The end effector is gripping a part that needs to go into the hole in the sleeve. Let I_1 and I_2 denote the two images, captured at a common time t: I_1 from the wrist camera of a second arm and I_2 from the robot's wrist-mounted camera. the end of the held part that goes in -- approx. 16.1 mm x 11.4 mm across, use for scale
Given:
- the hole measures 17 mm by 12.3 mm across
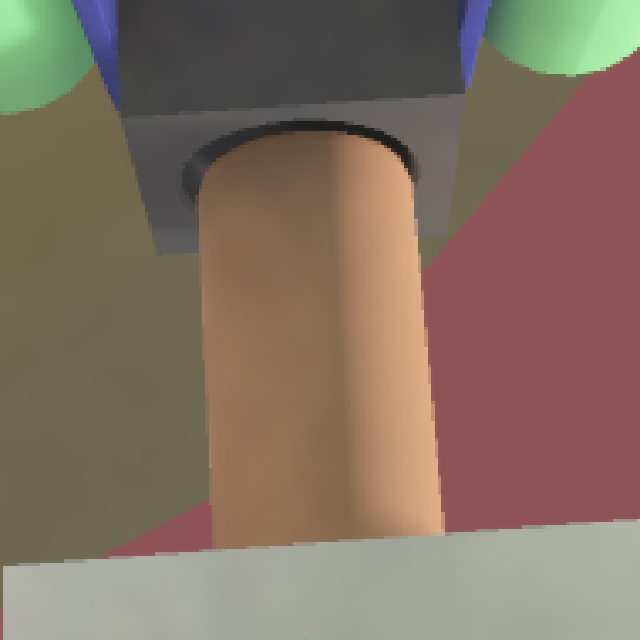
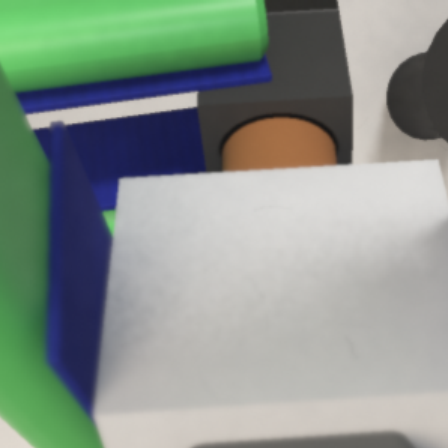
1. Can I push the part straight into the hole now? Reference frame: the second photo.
Yes. It's lined up and straight, so push it straight in.

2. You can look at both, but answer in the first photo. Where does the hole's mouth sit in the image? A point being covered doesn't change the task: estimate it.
[298, 181]

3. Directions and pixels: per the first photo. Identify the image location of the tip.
[304, 184]

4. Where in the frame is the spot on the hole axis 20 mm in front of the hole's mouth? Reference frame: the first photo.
[324, 565]

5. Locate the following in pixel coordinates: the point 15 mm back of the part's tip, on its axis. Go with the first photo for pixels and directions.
[323, 466]

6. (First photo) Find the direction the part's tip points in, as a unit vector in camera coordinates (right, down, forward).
[-0.07, -0.91, 0.41]

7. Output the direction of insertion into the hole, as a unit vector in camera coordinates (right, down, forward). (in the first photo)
[-0.07, -0.91, 0.41]

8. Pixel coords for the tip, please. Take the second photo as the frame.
[278, 150]

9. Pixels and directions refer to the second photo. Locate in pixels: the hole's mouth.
[278, 151]

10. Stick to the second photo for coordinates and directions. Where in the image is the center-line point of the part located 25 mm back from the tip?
[286, 269]

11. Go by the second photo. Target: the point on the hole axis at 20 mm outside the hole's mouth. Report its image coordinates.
[285, 244]

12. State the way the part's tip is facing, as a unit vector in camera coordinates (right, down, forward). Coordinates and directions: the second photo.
[-0.07, -0.77, 0.63]

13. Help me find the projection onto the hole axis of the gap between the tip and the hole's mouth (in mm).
0 mm

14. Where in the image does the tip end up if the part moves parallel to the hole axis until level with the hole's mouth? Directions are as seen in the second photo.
[278, 150]

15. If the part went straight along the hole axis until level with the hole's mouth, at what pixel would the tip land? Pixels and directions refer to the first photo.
[303, 181]
